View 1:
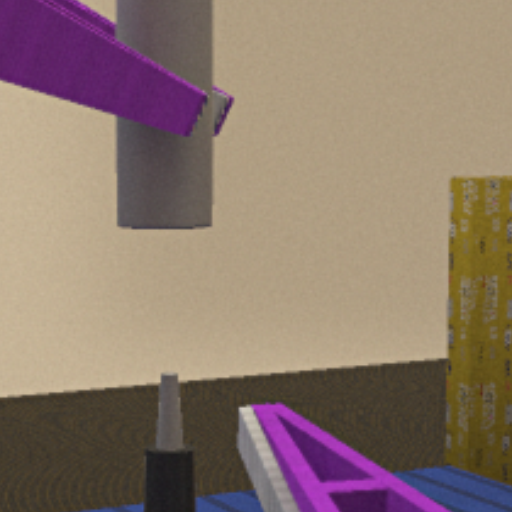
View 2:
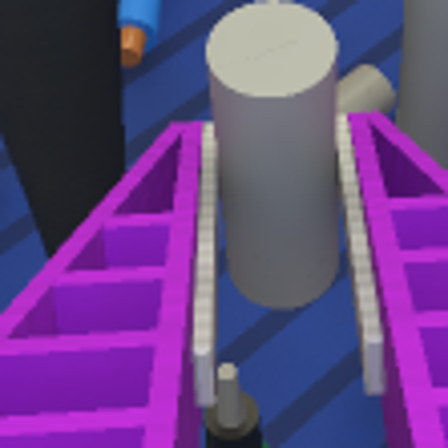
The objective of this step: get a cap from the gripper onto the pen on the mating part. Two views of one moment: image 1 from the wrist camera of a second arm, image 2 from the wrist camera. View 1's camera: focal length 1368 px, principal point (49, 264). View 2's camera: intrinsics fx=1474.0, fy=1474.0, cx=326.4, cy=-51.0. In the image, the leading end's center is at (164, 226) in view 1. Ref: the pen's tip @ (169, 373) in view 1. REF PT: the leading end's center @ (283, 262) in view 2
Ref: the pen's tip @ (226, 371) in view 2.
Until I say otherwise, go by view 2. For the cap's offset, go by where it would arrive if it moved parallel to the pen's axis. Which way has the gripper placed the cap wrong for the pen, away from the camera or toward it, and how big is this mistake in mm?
Away from the camera, 0.7 mm.
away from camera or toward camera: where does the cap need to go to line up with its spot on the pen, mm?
toward camera, 0.7 mm
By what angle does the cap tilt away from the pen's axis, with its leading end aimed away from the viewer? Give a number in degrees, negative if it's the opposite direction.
0
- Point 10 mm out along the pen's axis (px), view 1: (169, 296)
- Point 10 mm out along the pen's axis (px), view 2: (221, 323)
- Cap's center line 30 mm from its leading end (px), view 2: (272, 73)
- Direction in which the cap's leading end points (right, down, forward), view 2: [0.01, 0.72, 0.69]
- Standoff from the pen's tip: 19.4 mm
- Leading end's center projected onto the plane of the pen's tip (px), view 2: (288, 359)
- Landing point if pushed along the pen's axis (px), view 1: (164, 383)
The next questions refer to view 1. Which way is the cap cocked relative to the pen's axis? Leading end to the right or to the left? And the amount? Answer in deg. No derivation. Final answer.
0°
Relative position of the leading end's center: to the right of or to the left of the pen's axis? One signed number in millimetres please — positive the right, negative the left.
-0.6
